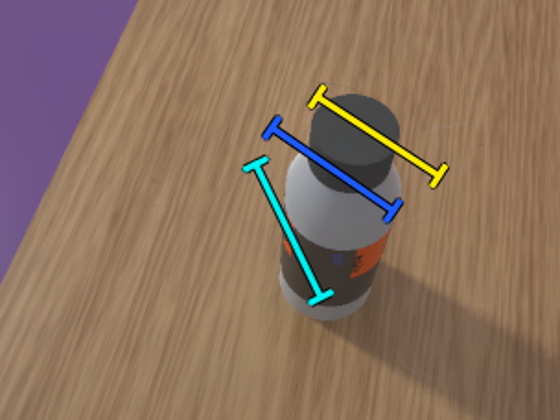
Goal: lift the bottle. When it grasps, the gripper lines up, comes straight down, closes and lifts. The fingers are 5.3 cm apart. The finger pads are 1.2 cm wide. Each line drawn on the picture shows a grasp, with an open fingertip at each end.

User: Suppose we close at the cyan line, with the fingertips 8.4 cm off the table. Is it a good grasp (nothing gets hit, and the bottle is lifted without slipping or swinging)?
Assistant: No
